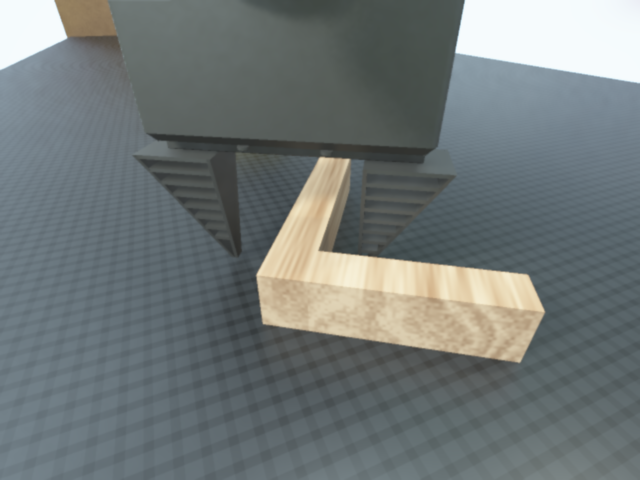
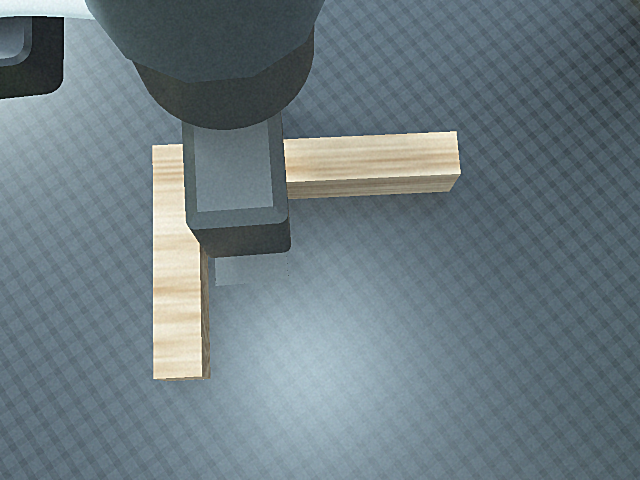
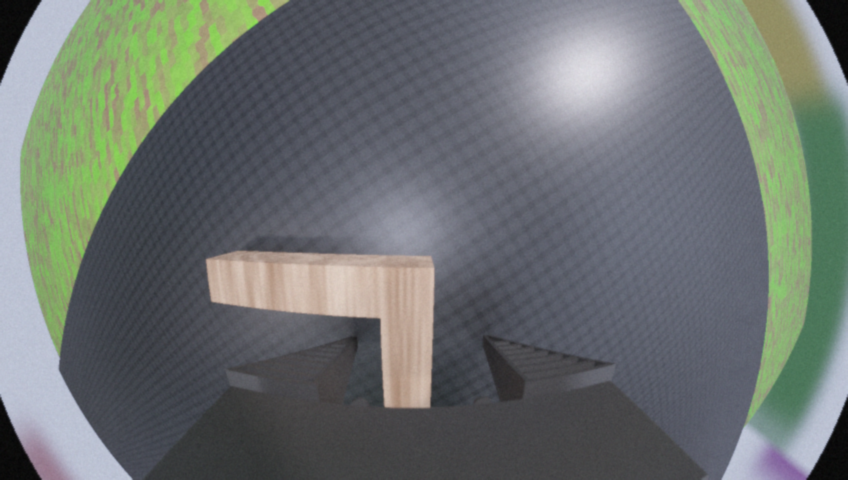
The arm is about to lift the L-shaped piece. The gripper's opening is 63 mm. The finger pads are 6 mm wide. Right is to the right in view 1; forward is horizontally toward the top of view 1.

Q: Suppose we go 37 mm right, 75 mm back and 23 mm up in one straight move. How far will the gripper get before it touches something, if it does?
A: About 24 mm
